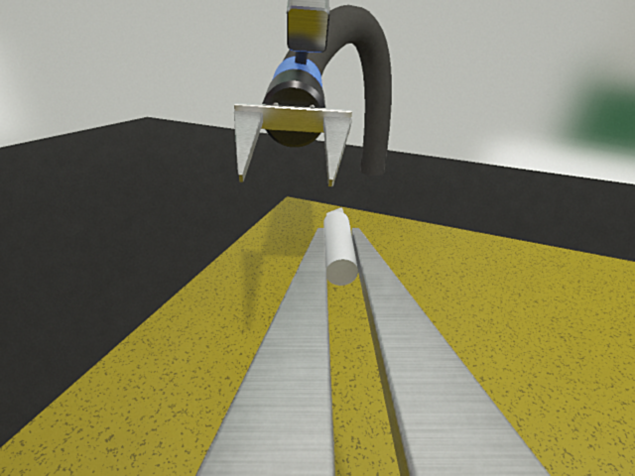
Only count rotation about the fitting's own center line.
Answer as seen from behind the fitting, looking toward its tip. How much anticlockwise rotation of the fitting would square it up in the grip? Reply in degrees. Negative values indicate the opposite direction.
-22.6
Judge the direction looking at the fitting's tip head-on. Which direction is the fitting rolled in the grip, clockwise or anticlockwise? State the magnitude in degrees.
Clockwise, 22.6°
